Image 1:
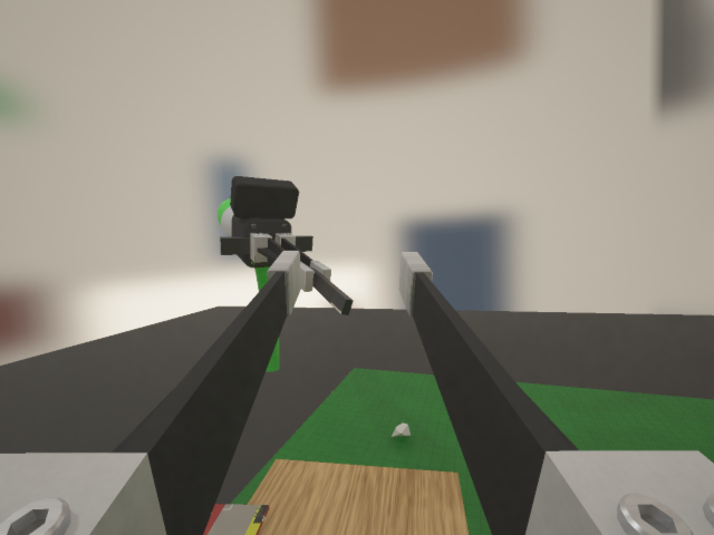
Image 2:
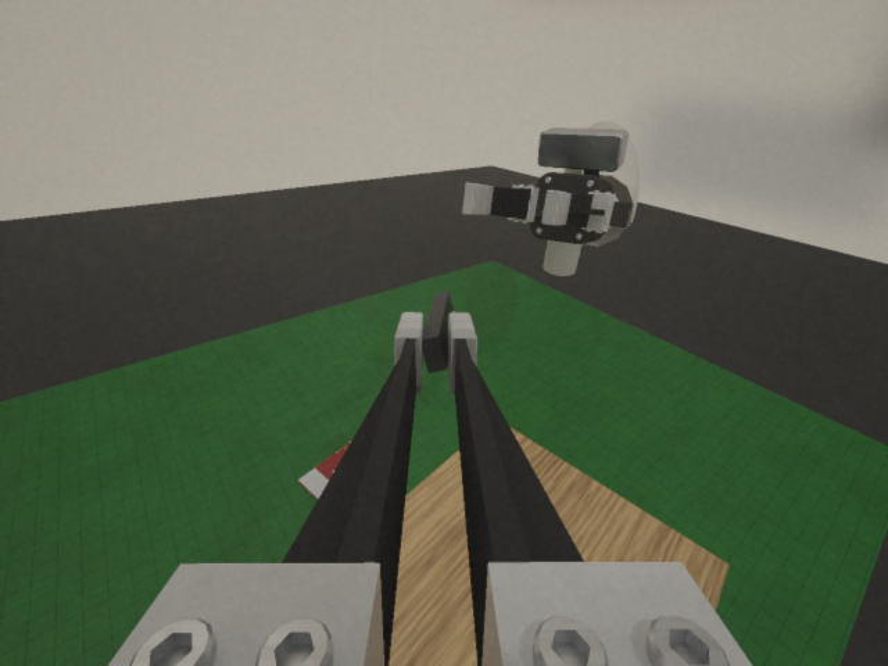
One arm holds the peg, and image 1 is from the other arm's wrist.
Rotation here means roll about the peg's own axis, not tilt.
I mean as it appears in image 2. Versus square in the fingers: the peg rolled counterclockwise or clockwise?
Counterclockwise
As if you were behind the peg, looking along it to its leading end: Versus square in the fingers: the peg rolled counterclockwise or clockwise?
Counterclockwise
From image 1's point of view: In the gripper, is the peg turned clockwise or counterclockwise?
Clockwise
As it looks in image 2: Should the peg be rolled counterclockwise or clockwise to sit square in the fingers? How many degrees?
Clockwise, 15.1 degrees
